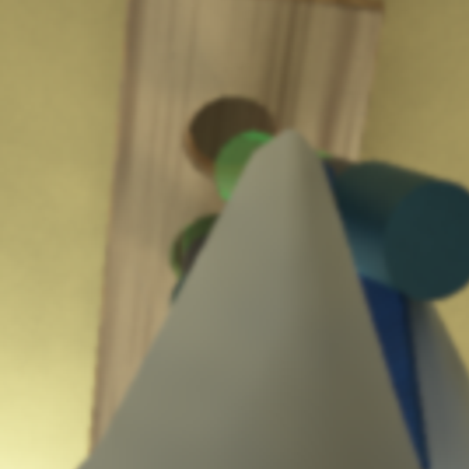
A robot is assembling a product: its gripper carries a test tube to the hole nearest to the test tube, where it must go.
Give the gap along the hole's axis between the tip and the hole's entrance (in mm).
10 mm
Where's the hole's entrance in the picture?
[232, 139]
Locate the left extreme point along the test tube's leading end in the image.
[215, 170]
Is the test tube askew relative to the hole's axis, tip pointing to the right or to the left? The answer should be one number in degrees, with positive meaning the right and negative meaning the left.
-23
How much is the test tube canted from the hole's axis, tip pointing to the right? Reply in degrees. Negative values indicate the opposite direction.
-23
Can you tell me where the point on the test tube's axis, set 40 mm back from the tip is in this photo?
[429, 238]
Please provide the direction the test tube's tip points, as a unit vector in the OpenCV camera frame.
[-0.44, -0.11, 0.89]
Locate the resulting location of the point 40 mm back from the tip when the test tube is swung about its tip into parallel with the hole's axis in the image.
[244, 373]
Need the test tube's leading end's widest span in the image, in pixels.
70 px
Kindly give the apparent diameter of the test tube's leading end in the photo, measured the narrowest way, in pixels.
63 px
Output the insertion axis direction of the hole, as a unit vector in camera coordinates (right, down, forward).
[-0.04, -0.39, 0.92]
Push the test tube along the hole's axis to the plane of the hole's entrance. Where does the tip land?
[248, 132]
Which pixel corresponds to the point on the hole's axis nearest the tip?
[230, 176]
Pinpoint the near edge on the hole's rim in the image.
[233, 97]
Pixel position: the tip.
[247, 169]
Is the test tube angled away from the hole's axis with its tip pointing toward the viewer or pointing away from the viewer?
Away
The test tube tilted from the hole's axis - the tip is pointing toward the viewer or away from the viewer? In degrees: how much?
Away, 17°
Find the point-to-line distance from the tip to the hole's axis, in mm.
2 mm
